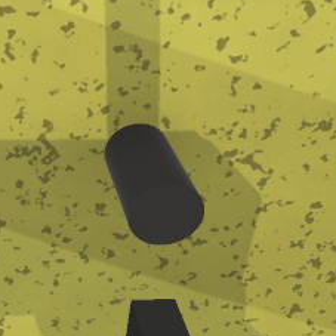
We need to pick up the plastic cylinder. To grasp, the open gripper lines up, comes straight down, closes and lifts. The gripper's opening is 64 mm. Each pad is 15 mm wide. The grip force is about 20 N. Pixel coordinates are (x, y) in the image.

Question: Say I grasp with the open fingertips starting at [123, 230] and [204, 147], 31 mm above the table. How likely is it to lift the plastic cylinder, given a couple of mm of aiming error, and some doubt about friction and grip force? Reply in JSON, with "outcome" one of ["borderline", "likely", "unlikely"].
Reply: {"outcome": "likely"}
